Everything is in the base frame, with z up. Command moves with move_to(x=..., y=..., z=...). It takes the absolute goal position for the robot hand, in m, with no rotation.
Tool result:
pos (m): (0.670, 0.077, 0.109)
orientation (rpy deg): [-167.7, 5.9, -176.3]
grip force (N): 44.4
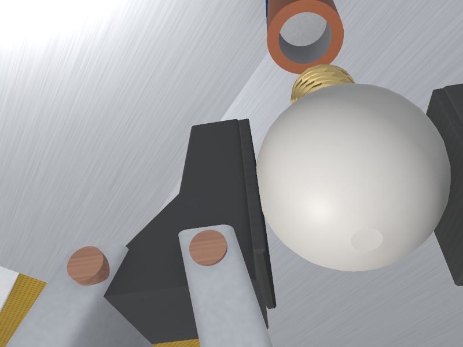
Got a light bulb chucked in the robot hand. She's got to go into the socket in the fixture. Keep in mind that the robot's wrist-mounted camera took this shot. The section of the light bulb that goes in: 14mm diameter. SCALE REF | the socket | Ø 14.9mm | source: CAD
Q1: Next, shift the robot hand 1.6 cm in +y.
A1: move_to(x=0.670, y=0.093, z=0.109)
